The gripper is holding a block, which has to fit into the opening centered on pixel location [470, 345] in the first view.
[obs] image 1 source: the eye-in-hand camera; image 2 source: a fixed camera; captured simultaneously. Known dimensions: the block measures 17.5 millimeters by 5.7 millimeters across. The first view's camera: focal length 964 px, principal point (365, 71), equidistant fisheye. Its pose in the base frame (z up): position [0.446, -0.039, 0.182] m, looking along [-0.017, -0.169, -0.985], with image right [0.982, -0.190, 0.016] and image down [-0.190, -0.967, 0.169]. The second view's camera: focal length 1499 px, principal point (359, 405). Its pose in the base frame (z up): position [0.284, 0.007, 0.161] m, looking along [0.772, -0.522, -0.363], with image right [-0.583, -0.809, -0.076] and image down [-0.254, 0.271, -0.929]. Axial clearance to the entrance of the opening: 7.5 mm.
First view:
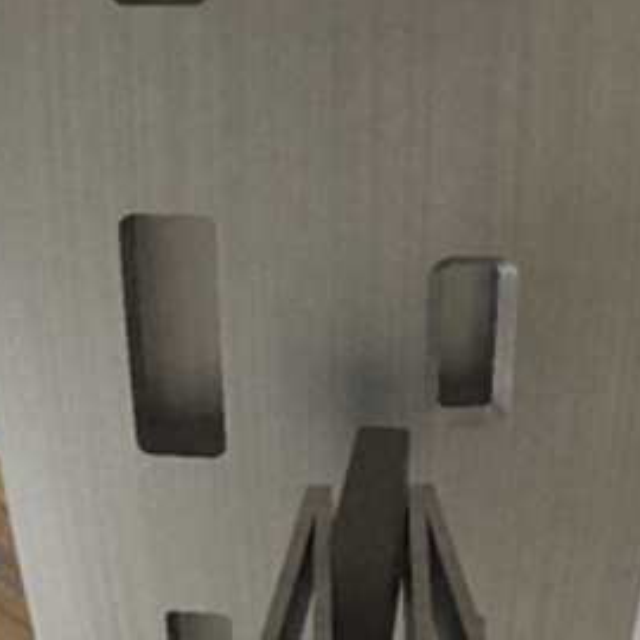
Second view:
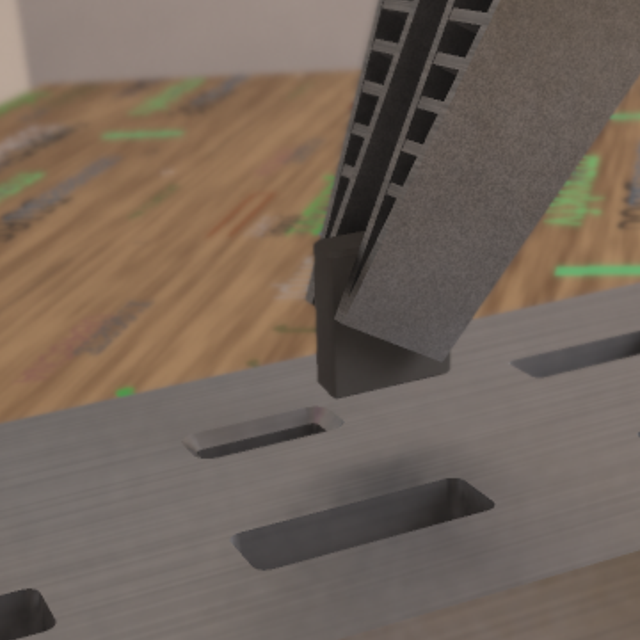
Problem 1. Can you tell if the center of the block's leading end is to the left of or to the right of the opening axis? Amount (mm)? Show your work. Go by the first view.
Leading end at (383, 489), opening at (470, 345)
Gap along the axis ≈ 7.5 mm
Pushed straight in, it lands at (381, 454)
Its miss has a component of 104.2 px left
Scale that way ≈ 8.67 px/mm
Offset = 104.2 / 8.67 = 12.0 mm
Final answer: 12.0 mm left

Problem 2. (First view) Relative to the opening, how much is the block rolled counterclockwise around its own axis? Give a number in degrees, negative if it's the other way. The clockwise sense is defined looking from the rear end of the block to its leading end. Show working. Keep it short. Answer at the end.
Across its leading end, its midline runs from (362, 488) to (403, 490)
Matched to the opening, that would run from (362, 488) to (403, 490)
So it's rolled about 0°
Final answer: 0

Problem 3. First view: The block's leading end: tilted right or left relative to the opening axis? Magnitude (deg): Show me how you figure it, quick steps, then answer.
Leading end at (383, 489)
20 mm back along its center line: (360, 604)
If it were straight, that would be at (390, 605)
The difference has a component of 29.3 px left
At about 10.66 px/mm, that's 29.3 / 10.66 = 2.7 mm
Its rear end leans asin(2.7 / 20) = 8° that way, so its leading end points right
Final answer: 8 degrees right

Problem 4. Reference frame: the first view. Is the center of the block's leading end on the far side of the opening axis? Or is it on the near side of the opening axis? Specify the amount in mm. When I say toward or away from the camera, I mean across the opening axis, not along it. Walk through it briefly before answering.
The first view: leading end at (383, 489), opening at (470, 345)
The second view: leading end at (384, 379), opening at (263, 431)
Let g be the gap along the axis, d the offset away from the first view's camera, and s the offset to the right in the first view
s ≈ -12.0 mm
In the first view it looks 13.4 mm out along the axis: 0.45 g + 0.88 d + 0.11 s = 13.4
In the second view it looks 5.2 mm out along the axis: 0.93 g + 0.17 d + 0.33 s = 5.2
Solving: g = 7.5 mm, d = 12.9 mm
Final answer: 12.9 mm to the far side
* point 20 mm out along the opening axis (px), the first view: (494, 436)
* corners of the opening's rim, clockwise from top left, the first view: (444, 272), (502, 271), (493, 414), (438, 415)
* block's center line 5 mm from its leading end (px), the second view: (384, 345)
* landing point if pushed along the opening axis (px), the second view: (388, 431)
